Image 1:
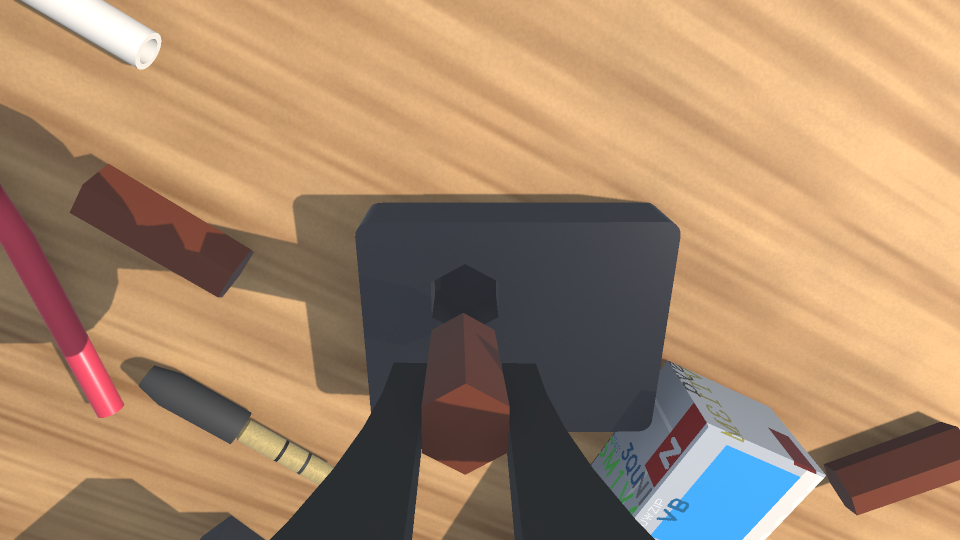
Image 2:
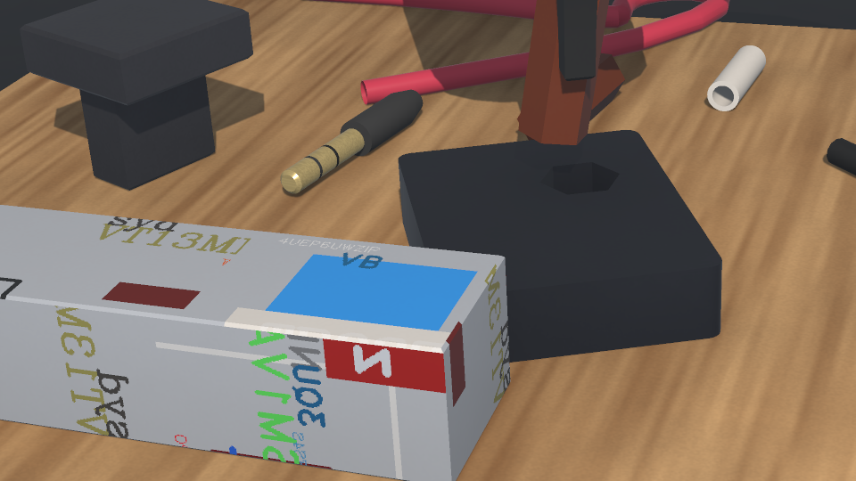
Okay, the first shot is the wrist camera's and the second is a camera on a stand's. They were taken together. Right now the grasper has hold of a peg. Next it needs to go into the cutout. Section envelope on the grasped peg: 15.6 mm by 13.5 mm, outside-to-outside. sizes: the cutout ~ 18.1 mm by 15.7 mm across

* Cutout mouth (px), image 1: [465, 300]
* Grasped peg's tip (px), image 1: [463, 347]
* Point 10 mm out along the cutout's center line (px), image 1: [464, 320]
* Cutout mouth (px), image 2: [580, 178]
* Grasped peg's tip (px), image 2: [552, 132]
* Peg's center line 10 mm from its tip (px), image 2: [559, 89]
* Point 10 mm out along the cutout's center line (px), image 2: [579, 136]
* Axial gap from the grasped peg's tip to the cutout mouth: 12 mm
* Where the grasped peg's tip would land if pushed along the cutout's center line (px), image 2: [554, 180]
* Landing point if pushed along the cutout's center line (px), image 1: [463, 321]

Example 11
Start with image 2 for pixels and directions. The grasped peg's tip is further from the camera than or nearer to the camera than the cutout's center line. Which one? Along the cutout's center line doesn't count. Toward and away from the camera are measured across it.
Nearer

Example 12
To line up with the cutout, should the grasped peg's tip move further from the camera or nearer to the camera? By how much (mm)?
Further, 1 mm

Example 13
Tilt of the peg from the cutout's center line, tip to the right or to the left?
Left

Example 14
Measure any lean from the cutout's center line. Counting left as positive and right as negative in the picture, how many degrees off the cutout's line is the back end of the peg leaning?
-10°

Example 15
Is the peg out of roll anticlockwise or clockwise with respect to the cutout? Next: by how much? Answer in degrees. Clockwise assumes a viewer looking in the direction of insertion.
Clockwise, 1 degree

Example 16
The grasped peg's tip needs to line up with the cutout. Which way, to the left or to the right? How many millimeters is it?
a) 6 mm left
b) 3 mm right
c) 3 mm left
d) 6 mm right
d

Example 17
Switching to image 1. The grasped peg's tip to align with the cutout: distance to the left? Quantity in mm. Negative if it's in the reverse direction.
0

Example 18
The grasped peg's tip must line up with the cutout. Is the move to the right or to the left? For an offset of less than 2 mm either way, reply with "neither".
neither
